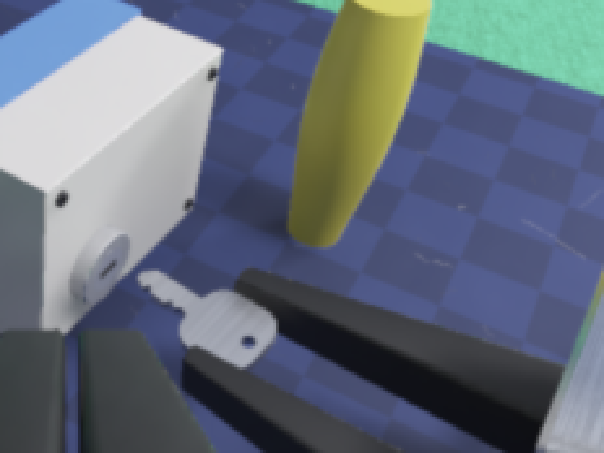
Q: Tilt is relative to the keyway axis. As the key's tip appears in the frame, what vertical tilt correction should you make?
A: Tip tilted down
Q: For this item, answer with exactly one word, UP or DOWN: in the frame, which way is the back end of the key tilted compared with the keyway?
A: DOWN
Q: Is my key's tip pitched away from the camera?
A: Yes.
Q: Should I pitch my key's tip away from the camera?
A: No.
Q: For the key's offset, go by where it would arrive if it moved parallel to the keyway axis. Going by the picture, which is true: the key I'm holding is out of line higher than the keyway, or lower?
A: higher
